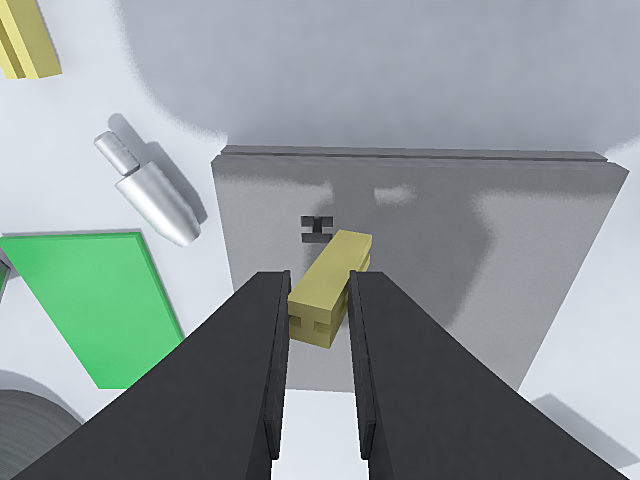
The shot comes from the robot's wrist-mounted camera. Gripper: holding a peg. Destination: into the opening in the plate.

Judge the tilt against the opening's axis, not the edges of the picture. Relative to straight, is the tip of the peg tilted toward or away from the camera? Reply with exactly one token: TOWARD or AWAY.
AWAY

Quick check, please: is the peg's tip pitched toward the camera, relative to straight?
No

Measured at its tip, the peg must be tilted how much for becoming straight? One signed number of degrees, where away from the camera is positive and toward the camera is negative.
-7.5°

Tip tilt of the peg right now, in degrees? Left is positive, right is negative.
-16.4°

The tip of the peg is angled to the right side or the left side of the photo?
It is angled to the right side.

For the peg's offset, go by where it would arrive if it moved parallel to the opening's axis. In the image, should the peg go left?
Yes
